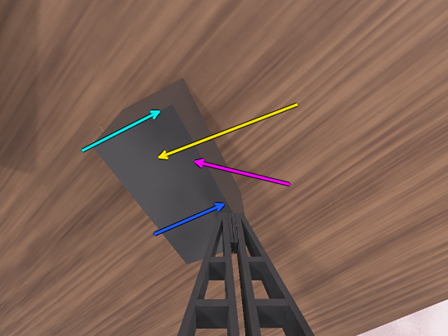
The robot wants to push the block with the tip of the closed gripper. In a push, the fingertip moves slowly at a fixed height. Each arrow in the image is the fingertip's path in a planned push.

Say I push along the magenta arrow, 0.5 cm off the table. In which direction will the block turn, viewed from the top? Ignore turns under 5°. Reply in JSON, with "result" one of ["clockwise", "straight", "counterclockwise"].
{"result": "clockwise"}
